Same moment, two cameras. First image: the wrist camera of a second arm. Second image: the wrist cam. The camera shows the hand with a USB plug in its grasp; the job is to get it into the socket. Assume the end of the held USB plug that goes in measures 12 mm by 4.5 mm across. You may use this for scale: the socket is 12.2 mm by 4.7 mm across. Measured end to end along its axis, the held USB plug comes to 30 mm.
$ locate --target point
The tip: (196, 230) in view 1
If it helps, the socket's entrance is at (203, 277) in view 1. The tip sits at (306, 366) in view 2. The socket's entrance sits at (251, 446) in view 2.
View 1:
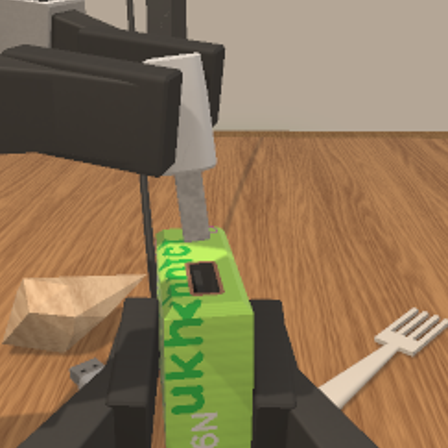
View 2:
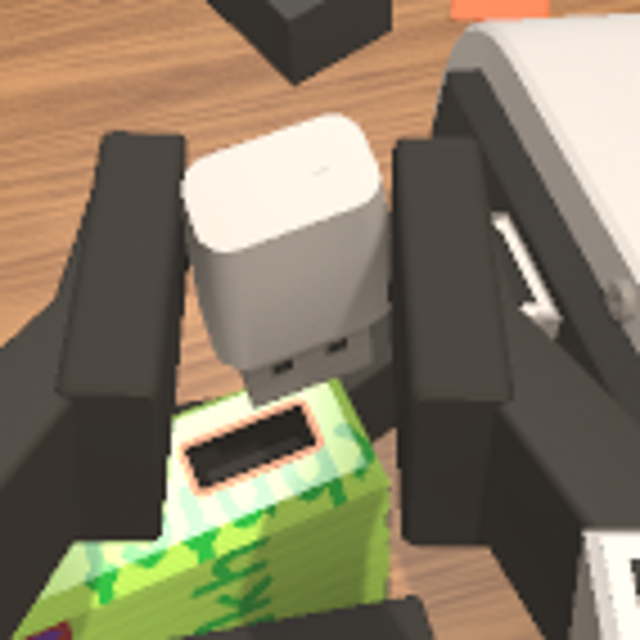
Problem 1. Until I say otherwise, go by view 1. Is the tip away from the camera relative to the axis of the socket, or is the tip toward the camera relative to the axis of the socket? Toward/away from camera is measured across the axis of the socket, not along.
Toward
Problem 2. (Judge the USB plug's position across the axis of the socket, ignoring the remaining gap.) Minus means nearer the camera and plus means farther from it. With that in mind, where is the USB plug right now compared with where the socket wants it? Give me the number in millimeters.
-5.4 mm
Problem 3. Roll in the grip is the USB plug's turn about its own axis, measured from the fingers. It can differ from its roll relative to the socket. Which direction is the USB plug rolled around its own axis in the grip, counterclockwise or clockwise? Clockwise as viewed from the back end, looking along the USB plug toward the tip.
Counterclockwise
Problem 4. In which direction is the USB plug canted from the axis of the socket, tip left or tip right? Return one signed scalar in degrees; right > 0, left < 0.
7.4
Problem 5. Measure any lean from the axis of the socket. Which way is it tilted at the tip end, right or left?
right
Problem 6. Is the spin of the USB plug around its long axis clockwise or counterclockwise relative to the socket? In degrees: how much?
Clockwise, 3.5 deg
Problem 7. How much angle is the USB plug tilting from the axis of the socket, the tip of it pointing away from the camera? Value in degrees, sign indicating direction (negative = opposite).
-5.3
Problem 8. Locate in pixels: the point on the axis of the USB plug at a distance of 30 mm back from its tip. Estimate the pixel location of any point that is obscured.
(172, 59)
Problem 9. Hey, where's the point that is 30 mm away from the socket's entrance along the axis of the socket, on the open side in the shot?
(202, 120)
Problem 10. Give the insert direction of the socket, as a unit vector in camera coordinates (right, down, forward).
[0.00, 0.98, 0.21]
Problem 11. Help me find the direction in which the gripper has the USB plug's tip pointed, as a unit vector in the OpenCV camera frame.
[0.13, 0.98, 0.12]
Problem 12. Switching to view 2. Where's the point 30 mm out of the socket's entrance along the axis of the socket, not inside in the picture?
(239, 236)
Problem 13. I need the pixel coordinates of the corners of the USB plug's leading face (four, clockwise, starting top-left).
(238, 367), (356, 322), (373, 364), (253, 411)
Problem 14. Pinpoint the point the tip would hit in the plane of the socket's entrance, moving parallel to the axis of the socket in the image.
(308, 441)
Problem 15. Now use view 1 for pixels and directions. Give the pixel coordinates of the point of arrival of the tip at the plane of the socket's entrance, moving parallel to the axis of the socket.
(196, 291)
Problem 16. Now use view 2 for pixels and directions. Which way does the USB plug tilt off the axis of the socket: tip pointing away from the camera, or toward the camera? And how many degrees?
Away, 8.4 deg
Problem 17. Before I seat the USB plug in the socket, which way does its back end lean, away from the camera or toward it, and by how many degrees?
Toward the camera, by 8.4 degrees.
